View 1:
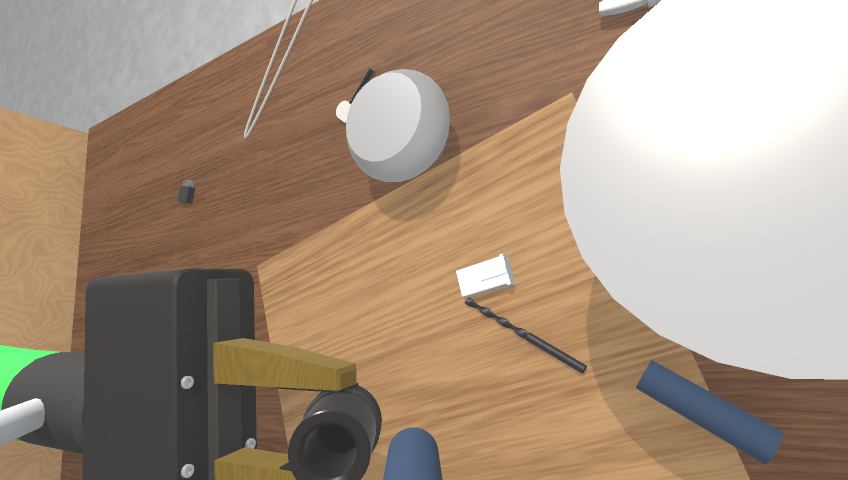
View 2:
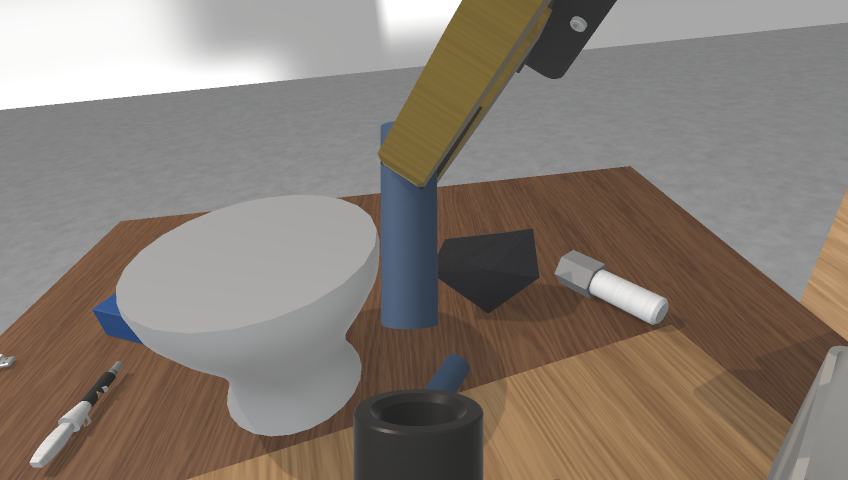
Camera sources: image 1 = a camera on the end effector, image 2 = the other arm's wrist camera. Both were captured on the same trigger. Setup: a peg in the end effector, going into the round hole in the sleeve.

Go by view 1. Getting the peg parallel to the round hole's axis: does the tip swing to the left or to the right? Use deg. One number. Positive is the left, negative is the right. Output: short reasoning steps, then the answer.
Tip at (413, 453)
10 mm back along its center line: (413, 466)
If it were straight, that would be at (413, 467)
The difference has a component of 0.5 px to the left
At about 3.74 px/mm, that's 0.5 / 3.74 = 0.1 mm
Its tail end leans asin(0.1 / 10) = 1° that way, so its tip points to the right
So: 1

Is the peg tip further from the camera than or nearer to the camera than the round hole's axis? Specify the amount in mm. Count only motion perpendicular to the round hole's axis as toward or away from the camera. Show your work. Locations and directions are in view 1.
View 1: tip at (413, 453), round hole at (329, 452)
View 2: tip at (410, 323), round hole at (418, 407)
Let g be the gap along the axis, d the offset away from view 1's camera, and s the offset to the right in view 1
s ≈ 24.6 mm
In view 1 it looks -9.3 mm out along the axis: 0.36 g + 0.91 d - 0.2 s = -9.3
In view 2 it looks 20.4 mm out along the axis: 0.95 g - 0.09 d + 0.31 s = 20.4
Solving: g = 12.5 mm, d = -9.8 mm
So: Nearer, 9.8 mm

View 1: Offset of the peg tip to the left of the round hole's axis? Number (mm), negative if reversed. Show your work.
Tip at (413, 453), round hole at (329, 452)
Gap along the axis ≈ 12.6 mm
Pushed straight in, it lands at (412, 439)
Its miss has a component of 78.2 px to the right
Scale that way ≈ 3.18 px/mm
Offset = 78.2 / 3.18 = 24.6 mm
So: -24.6
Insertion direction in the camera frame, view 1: [-0.03, 0.10, 0.99]
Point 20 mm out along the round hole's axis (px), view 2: (418, 308)
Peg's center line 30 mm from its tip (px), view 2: (409, 208)
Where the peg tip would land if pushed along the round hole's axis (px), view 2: (410, 373)

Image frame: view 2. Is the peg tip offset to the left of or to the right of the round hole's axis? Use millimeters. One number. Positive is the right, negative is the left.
-1.9
